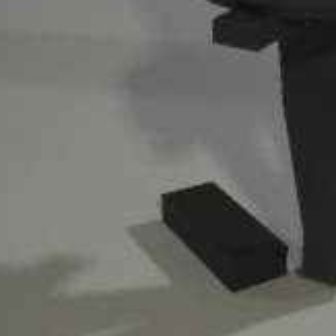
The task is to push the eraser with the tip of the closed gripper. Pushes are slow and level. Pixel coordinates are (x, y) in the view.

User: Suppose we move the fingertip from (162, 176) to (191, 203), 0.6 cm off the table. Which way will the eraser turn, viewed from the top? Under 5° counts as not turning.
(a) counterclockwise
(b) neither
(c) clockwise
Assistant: b
